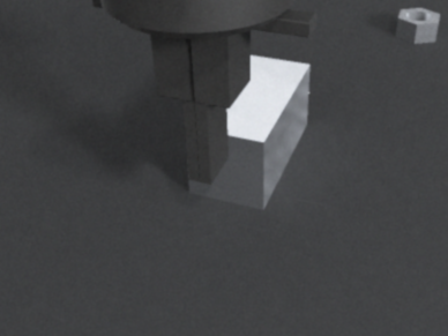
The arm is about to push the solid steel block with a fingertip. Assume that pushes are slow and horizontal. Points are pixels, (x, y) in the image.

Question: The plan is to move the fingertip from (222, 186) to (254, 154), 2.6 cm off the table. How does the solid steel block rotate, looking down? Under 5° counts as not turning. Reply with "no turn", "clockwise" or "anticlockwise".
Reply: anticlockwise
